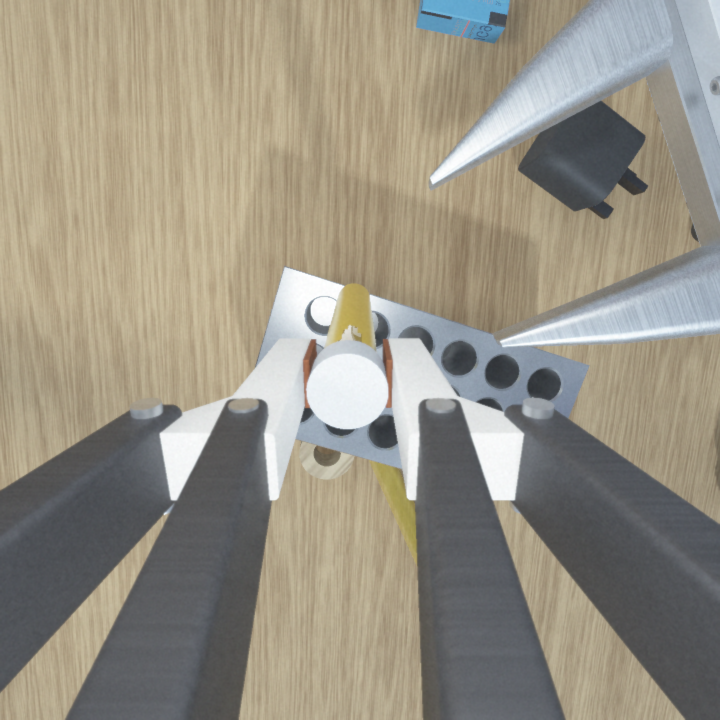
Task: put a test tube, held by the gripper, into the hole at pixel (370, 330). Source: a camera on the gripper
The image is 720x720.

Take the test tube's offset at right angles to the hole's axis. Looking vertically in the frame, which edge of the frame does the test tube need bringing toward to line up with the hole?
The bottom edge

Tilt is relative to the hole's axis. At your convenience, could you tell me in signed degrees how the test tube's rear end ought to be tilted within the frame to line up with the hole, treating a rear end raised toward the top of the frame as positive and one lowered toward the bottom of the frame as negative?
+9.6°

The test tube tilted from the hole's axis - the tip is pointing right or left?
Right

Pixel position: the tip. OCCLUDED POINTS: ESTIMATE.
(353, 299)

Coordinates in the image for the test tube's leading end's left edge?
(339, 299)

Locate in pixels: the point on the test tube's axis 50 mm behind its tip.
(351, 328)

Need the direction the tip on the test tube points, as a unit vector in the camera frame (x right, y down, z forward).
[0.00, -0.33, 0.95]

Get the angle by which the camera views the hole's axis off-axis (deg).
7.6°

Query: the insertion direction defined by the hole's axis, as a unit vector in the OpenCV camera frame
[-0.07, -0.16, 0.98]

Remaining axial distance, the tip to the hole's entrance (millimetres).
Can't tell exactly when looking along the axis: about 0 to 18 mm. A look from the side would help.

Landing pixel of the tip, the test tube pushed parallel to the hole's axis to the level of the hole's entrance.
(353, 299)

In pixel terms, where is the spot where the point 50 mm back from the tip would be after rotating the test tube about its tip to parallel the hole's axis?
(361, 303)
